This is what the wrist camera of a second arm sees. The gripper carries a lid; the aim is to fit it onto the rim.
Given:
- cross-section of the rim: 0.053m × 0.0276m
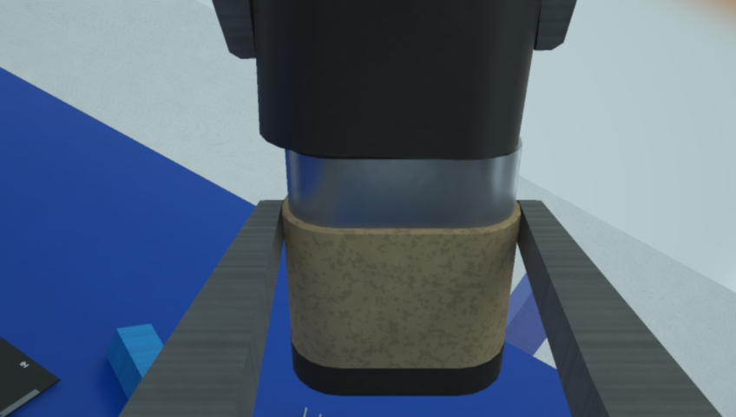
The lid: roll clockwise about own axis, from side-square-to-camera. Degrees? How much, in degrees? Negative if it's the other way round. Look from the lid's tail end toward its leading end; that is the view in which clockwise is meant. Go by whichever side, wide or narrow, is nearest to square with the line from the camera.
-2
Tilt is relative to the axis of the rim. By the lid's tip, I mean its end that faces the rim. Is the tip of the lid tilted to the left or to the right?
The tip is tilted to the left.
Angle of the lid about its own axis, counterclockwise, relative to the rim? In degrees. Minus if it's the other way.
-1
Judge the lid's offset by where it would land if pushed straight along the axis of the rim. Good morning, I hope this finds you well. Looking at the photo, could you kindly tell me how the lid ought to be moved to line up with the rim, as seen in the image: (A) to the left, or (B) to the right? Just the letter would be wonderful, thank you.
B
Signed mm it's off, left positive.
3.1 mm
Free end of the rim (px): (402, 136)
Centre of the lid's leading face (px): (388, 131)
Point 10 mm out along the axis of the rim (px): (403, 92)
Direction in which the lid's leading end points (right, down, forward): [-0.04, 0.90, 0.44]
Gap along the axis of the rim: 1.2 mm
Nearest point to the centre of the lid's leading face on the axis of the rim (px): (402, 131)
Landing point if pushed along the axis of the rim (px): (388, 136)
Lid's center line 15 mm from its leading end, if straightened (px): (389, 64)
